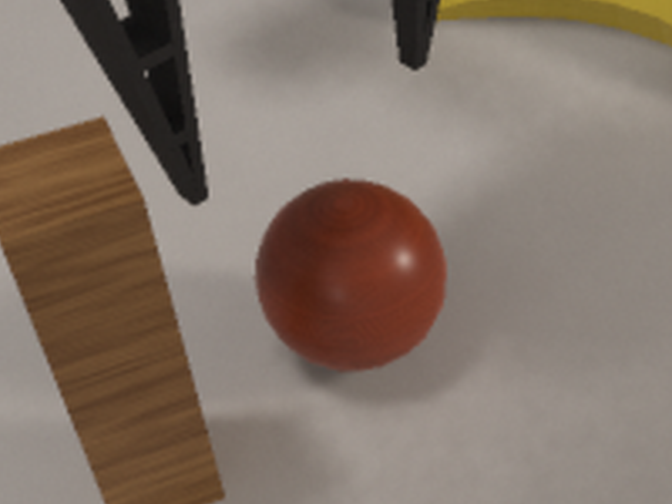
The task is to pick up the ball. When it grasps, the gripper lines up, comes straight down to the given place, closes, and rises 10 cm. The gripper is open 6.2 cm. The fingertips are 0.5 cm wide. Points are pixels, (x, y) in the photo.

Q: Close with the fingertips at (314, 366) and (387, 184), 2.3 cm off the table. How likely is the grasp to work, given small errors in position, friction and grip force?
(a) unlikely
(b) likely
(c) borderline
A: b
